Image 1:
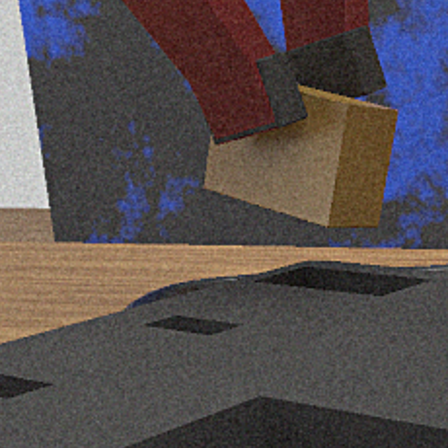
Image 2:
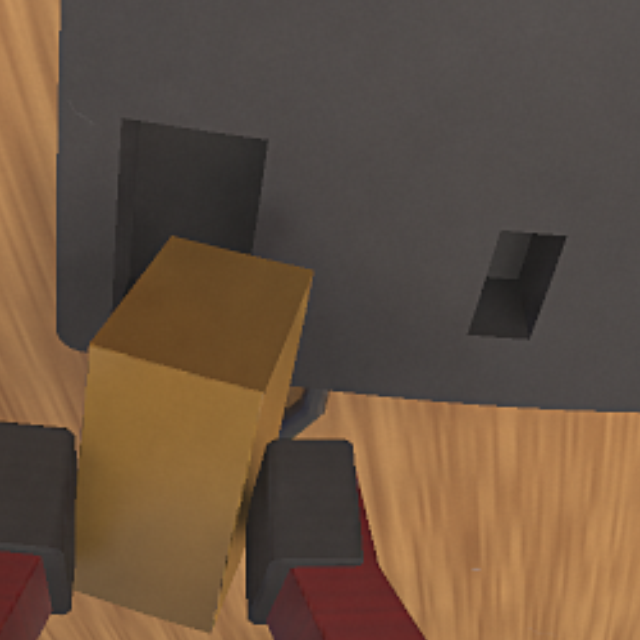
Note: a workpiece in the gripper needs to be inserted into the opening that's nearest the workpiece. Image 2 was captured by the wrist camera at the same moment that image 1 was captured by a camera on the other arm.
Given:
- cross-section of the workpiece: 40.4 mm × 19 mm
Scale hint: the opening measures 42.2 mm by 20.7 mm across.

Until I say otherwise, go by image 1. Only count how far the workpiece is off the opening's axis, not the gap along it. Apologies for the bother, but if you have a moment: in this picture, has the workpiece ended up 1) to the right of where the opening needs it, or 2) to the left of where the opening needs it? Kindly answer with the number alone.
2
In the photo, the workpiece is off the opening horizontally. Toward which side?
The left side
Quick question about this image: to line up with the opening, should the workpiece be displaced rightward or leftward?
It should be displaced rightward.
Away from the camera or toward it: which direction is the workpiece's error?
Toward the camera.
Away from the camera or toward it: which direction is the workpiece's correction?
Away from the camera.
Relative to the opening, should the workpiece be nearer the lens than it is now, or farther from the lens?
Farther
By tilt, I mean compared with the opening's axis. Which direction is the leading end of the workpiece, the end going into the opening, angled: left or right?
left
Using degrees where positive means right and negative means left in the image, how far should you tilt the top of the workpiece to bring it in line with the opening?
-13.9°
